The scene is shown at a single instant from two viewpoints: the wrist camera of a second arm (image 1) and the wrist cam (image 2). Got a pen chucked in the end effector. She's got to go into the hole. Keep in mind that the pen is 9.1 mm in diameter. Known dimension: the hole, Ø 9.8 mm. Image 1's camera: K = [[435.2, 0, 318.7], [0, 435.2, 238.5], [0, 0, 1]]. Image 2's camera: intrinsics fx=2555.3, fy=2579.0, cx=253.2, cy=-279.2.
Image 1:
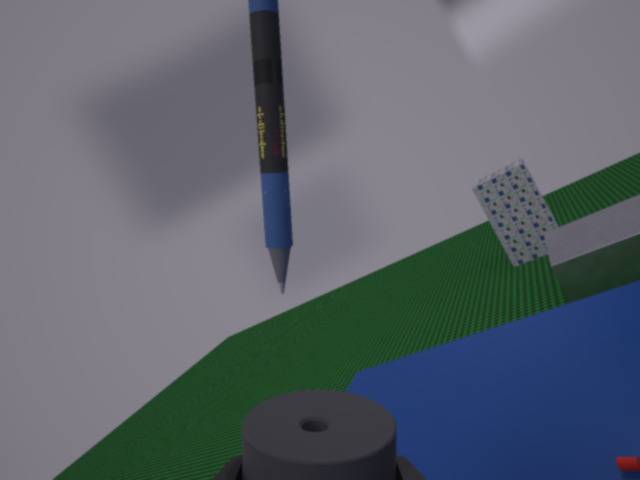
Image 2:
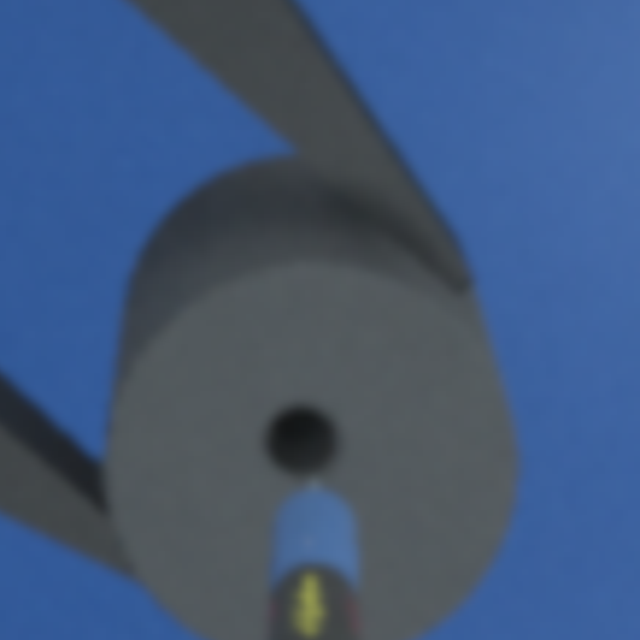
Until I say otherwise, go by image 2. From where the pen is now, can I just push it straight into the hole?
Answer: Not yet. Swing the pen's tail end 6° away from the viewer, pivoting on its leading end. Shift the pen 1.3 mm to the left and 14.8 mm away from the viewer. Then guide it straight in.
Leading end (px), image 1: [282, 293]
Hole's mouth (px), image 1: [314, 424]
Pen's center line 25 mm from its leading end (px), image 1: [277, 219]
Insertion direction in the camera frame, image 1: [0.00, 1.00, 0.06]
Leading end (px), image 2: [314, 486]
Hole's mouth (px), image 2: [301, 444]
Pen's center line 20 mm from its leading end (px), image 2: [314, 542]
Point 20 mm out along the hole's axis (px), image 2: [305, 504]
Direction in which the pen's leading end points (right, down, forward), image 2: [0.02, 0.00, 1.00]
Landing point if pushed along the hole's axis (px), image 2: [303, 337]
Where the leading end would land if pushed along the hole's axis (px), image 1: [282, 437]
